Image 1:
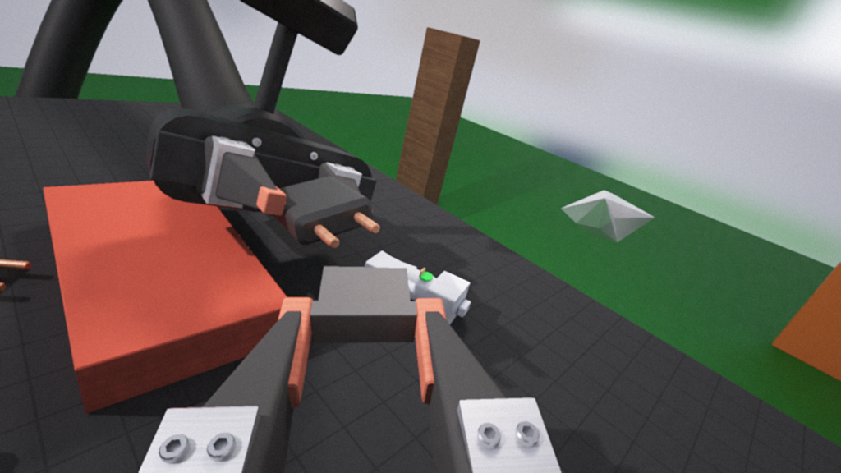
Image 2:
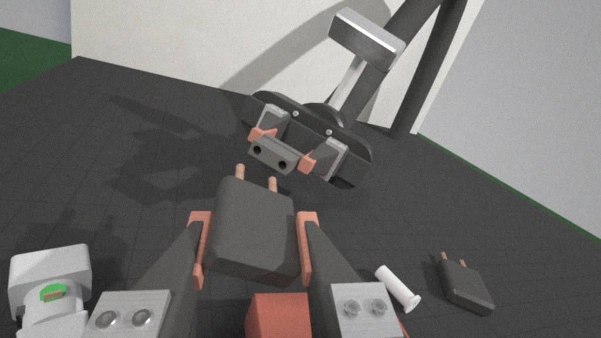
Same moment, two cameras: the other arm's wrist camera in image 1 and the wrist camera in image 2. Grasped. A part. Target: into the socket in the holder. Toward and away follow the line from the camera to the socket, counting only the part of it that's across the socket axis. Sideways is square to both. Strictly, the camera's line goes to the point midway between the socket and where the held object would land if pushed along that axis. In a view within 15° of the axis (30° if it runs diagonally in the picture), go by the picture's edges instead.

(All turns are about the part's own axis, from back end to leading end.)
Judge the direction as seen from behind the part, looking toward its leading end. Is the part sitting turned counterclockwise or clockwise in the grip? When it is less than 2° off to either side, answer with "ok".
clockwise
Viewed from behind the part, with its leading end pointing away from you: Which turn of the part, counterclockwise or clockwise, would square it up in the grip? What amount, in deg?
counterclockwise, 25°
